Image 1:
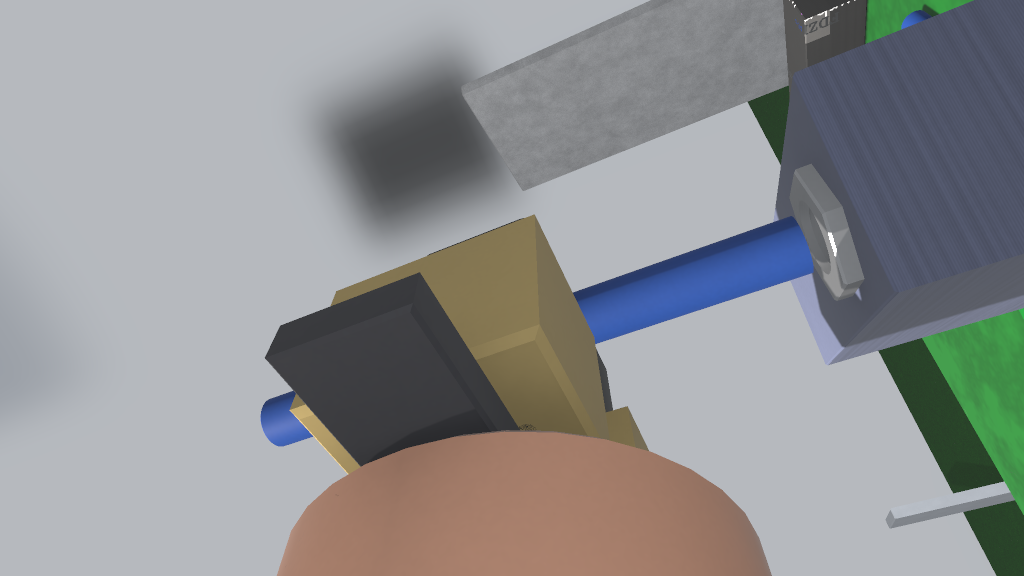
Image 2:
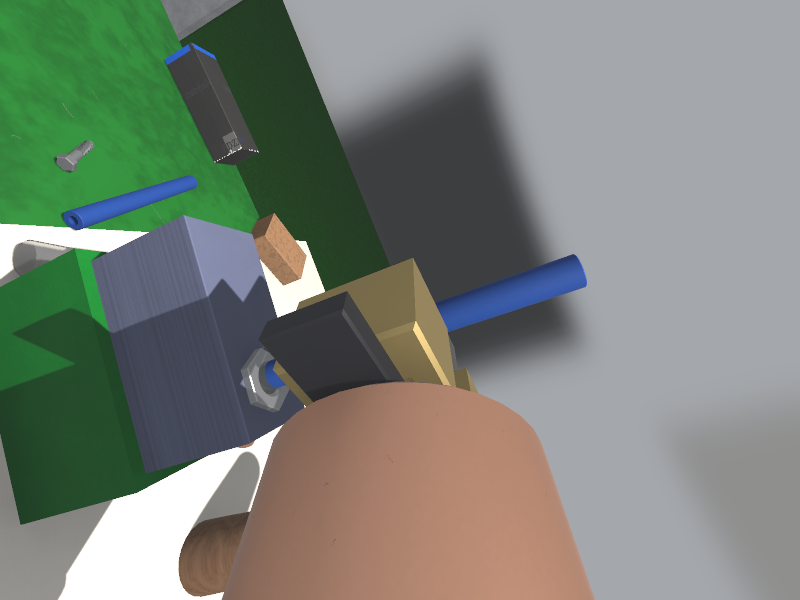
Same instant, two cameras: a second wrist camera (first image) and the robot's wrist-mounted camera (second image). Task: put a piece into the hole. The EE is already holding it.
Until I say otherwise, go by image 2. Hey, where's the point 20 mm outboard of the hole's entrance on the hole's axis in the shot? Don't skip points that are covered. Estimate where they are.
(318, 362)

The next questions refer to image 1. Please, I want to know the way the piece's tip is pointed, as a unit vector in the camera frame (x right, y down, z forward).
[0.91, -0.33, -0.24]

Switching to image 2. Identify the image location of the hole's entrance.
(270, 378)

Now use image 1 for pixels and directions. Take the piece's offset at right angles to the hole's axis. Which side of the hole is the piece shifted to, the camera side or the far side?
The far side, 1.1 mm.

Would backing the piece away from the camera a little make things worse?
Yes

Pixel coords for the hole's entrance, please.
(814, 237)

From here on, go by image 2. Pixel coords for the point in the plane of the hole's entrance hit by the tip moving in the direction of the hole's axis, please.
(269, 375)

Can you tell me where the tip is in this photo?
(274, 374)

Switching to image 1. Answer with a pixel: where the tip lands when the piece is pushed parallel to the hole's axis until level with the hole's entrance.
(813, 240)

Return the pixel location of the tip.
(801, 244)

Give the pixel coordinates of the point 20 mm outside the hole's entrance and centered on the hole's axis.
(695, 277)

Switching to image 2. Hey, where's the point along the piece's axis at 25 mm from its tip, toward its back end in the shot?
(335, 353)

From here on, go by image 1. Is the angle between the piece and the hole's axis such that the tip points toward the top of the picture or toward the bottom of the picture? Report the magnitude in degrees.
0 degrees

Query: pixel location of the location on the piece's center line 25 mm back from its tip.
(656, 293)
